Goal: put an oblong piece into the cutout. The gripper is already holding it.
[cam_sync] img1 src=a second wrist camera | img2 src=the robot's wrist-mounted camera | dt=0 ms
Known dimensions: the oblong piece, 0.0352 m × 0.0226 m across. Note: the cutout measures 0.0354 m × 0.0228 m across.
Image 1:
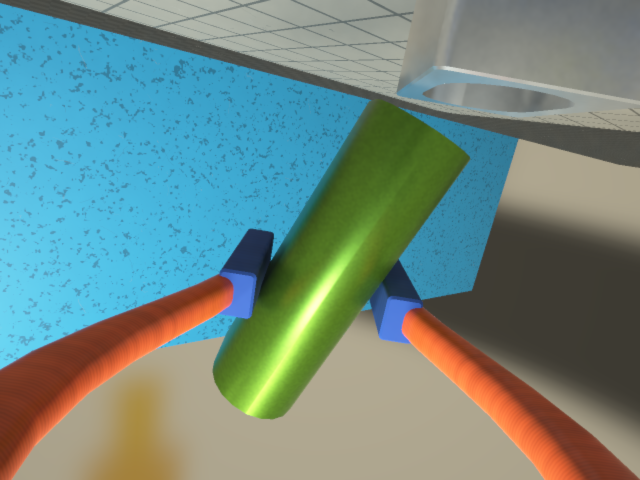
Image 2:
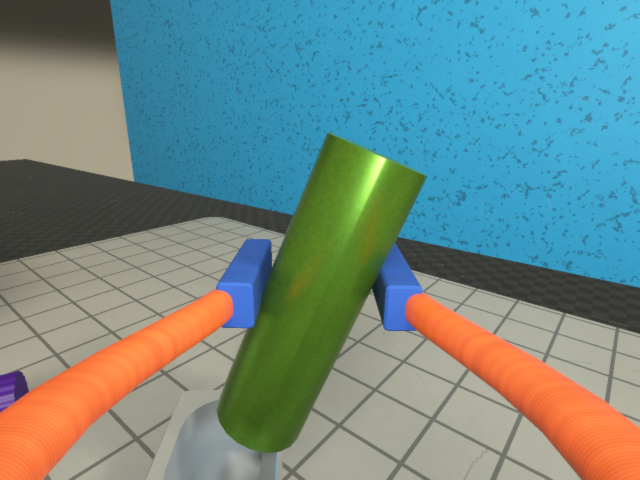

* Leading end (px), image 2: [263, 398]
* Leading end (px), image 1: [415, 128]
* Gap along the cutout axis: 7 mm

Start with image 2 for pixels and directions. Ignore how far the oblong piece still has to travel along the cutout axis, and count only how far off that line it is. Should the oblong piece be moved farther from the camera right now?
No

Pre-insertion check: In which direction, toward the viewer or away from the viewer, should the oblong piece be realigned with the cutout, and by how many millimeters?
Toward the viewer, 7 mm
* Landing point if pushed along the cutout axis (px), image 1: [423, 94]
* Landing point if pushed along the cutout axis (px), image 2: [264, 419]
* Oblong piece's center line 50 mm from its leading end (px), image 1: [299, 303]
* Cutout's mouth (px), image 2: [218, 446]

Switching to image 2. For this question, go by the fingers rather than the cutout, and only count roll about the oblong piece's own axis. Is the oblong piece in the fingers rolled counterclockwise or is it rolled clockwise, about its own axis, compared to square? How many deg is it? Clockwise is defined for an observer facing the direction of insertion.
0°
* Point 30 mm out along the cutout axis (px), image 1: [447, 246]
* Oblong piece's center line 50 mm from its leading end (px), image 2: [335, 237]

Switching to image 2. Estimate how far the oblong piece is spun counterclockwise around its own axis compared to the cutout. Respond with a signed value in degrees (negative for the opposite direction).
-4

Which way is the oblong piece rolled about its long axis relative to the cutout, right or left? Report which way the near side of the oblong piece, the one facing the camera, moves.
Left

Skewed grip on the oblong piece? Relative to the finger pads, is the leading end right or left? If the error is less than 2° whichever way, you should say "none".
Left

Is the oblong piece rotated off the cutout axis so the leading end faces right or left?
Left
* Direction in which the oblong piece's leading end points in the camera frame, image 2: [-0.39, 0.88, 0.27]
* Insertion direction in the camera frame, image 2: [-0.02, 0.95, 0.31]
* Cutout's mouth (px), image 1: [488, 99]
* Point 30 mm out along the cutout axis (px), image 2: [210, 345]
